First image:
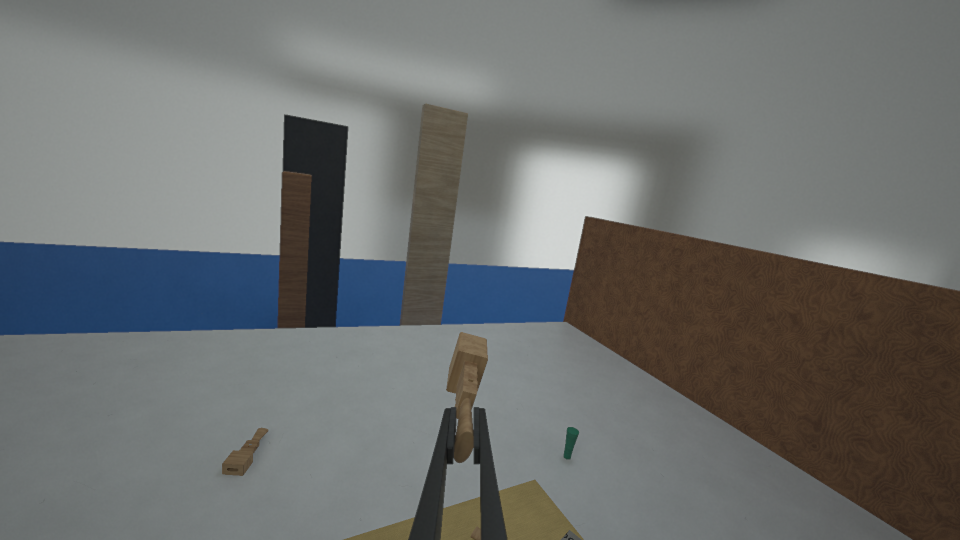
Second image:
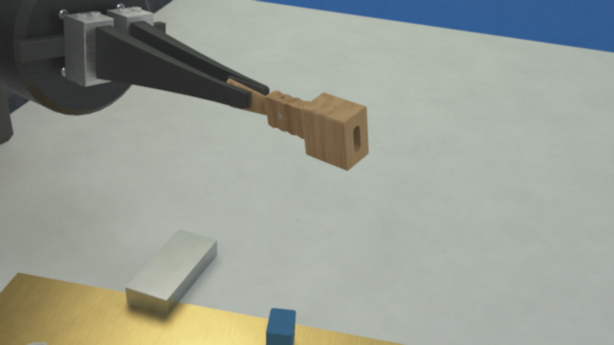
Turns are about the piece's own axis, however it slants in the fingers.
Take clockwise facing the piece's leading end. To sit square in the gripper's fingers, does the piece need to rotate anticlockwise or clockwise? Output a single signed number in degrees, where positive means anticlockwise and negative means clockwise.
-16
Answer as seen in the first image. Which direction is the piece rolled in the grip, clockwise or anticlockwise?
clockwise
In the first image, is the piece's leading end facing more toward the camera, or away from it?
away
